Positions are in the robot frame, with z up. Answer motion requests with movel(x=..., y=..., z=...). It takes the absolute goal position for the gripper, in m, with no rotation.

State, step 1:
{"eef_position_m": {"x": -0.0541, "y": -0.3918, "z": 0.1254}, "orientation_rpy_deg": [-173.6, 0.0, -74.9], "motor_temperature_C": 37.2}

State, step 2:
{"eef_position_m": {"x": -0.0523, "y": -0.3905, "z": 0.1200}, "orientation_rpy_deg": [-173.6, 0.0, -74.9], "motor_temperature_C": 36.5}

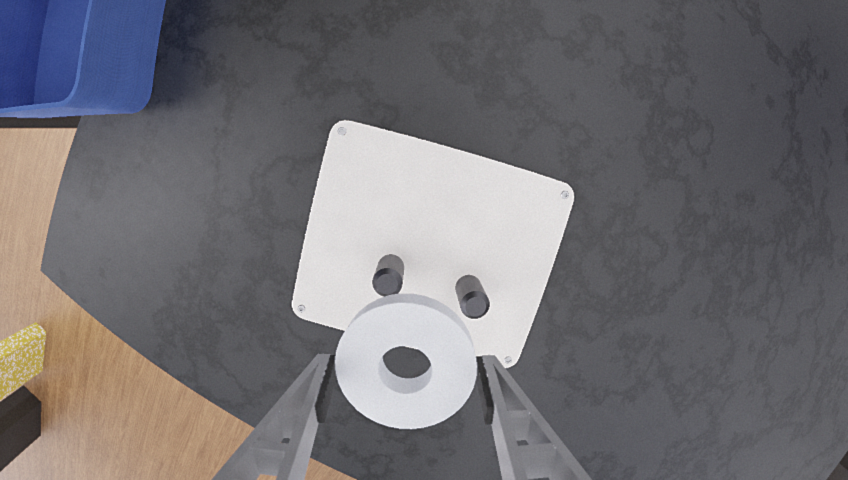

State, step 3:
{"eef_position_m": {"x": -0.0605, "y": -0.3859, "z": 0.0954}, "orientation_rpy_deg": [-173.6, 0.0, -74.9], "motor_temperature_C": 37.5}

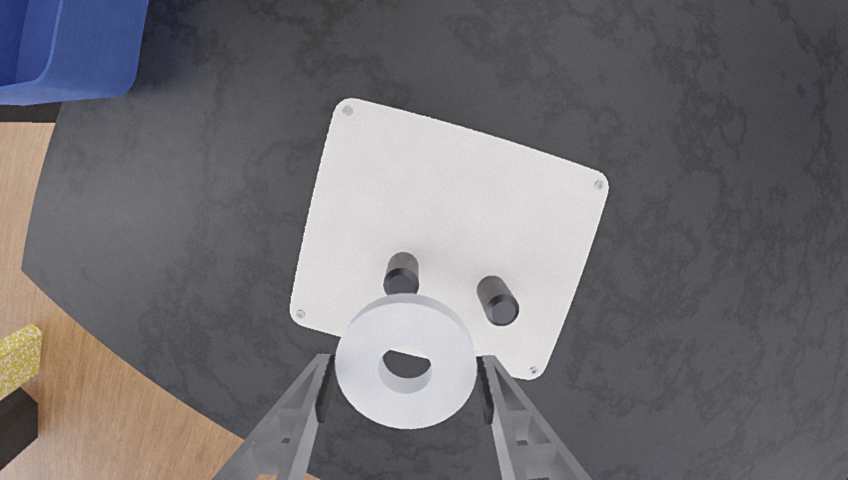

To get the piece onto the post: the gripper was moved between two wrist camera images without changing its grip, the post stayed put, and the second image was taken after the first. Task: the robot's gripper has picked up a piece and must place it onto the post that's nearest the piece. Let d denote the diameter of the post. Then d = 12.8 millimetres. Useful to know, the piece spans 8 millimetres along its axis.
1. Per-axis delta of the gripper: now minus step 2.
{"x": -0.0082, "y": 0.0046, "z": -0.0246}

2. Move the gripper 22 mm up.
movel(x=-0.0605, y=-0.3859, z=0.1174)

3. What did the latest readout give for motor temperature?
37.5 C
